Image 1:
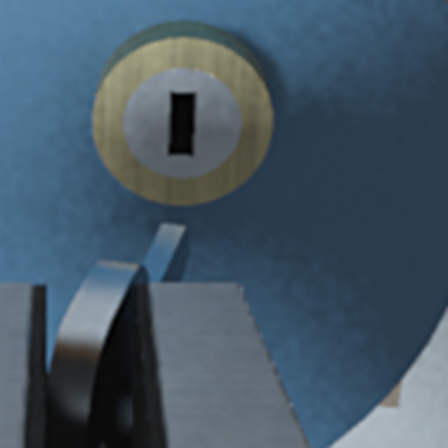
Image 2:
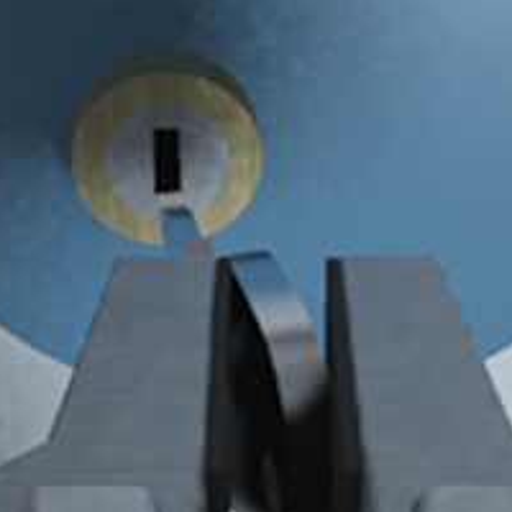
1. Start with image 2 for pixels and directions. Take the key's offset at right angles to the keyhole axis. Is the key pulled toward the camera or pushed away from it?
pulled
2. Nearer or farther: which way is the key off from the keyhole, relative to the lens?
Nearer
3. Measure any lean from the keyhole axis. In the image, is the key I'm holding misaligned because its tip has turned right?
No
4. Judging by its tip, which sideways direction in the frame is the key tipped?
Left
